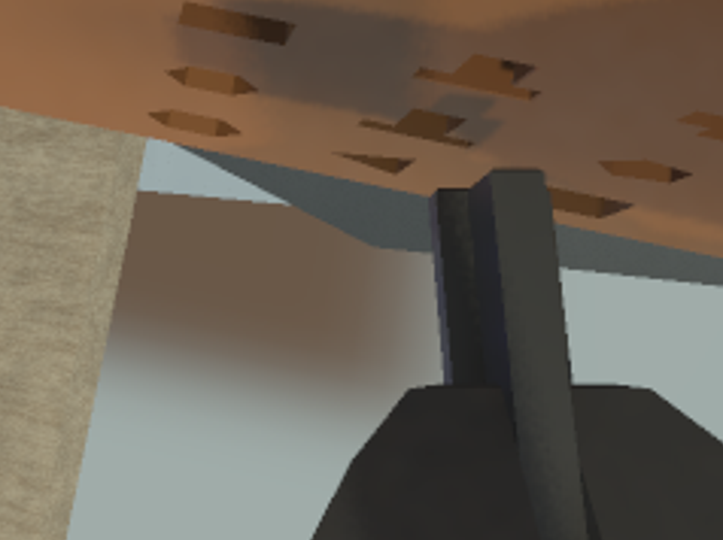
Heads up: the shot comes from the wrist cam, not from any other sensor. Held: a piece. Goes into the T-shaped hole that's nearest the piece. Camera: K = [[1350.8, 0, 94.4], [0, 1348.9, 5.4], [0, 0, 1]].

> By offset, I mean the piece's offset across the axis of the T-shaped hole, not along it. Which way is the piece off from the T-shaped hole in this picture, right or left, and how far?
Right, 2.0 mm
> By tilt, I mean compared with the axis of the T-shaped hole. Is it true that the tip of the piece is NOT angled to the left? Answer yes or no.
no
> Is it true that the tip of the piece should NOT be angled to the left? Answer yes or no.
yes
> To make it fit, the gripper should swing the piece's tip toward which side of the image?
Right
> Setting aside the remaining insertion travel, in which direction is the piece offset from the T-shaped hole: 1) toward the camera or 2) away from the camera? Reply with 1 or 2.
1
